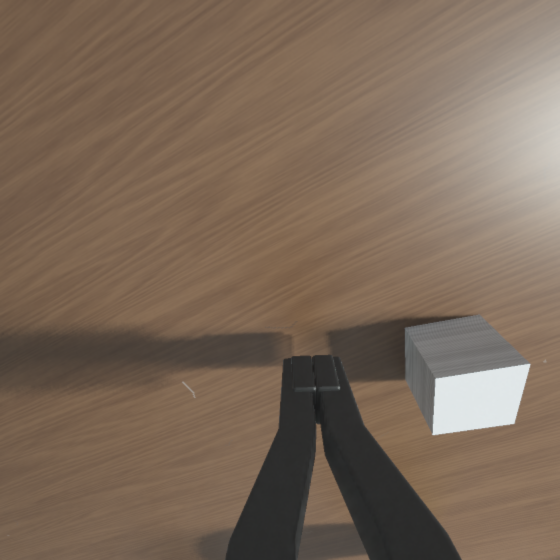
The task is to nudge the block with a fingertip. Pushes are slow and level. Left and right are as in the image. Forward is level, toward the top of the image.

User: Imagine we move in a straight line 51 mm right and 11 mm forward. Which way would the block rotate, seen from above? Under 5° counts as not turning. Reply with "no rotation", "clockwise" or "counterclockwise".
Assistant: clockwise

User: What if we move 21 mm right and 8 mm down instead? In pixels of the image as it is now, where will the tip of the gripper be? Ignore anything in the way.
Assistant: [358, 357]

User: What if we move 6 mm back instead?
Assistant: [310, 384]

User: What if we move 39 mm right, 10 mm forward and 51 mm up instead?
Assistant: [505, 509]
